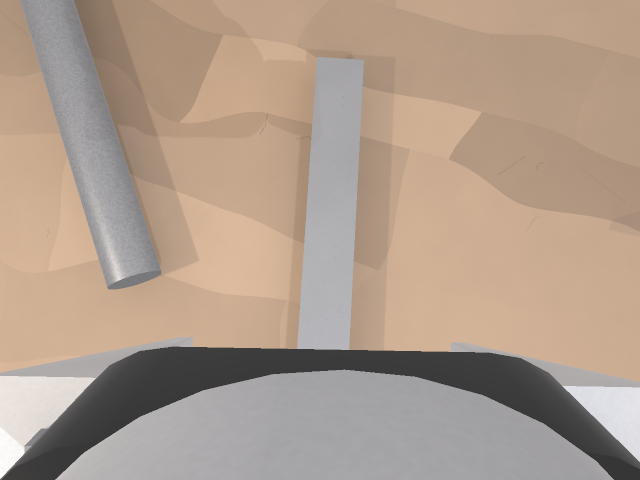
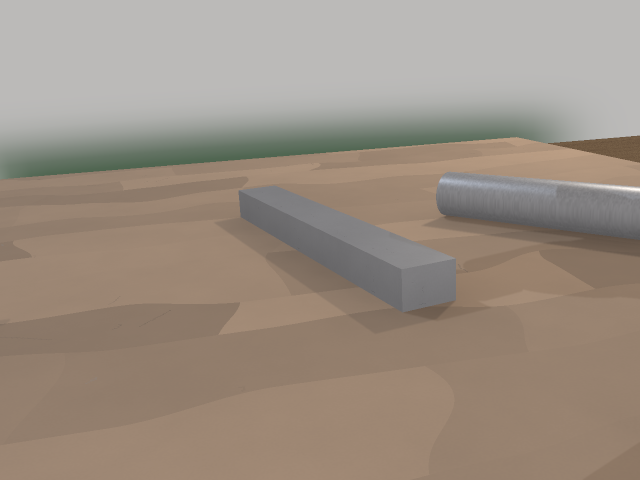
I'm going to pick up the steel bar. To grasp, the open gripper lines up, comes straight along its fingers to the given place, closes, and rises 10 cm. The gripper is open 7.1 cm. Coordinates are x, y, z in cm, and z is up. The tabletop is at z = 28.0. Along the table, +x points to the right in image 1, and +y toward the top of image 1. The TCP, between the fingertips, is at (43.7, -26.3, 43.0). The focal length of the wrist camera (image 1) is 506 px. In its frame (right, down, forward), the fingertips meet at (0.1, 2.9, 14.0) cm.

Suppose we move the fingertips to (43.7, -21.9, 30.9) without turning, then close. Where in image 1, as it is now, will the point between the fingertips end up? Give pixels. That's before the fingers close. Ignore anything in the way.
(318, 251)

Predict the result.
The fingers miss it, and close on air.

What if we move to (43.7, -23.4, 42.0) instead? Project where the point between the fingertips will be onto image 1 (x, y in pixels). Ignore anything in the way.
(321, 248)

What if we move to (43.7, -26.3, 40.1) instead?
(320, 341)

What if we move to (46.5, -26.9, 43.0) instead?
(427, 367)

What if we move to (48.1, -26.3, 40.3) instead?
(454, 341)

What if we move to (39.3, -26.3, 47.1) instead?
(102, 354)

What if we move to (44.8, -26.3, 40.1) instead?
(354, 341)

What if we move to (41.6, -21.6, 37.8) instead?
(267, 218)

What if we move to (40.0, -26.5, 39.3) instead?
(214, 347)
